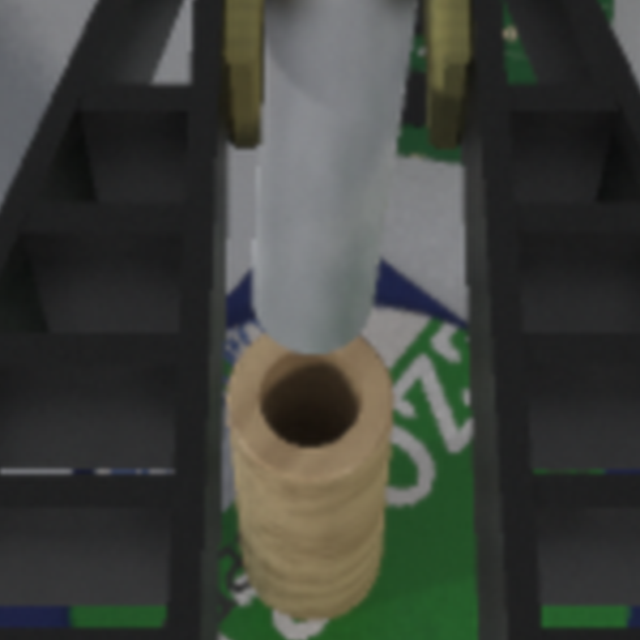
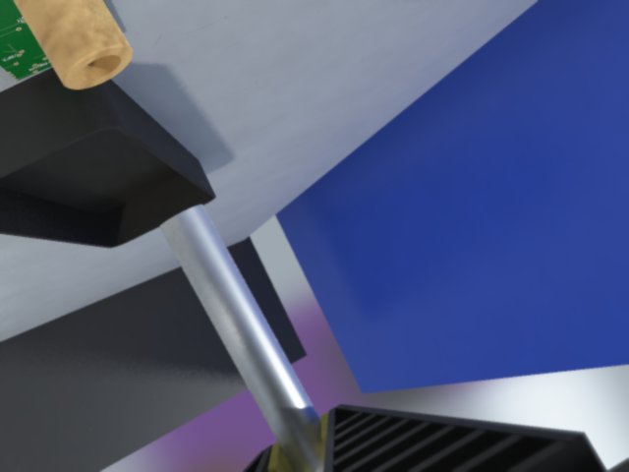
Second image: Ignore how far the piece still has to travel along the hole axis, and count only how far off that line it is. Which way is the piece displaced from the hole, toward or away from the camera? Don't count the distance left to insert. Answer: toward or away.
toward
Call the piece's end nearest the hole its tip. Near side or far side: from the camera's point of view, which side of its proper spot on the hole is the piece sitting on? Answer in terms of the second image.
Near side
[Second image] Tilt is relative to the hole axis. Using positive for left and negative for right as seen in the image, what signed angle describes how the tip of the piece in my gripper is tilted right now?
-2.0°
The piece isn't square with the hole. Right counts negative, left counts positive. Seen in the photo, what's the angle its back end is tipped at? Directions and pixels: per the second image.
2.0°
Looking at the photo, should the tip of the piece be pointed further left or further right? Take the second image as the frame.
It should be pointed further left.
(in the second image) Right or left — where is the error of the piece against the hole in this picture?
Left
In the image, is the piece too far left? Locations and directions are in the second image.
Yes
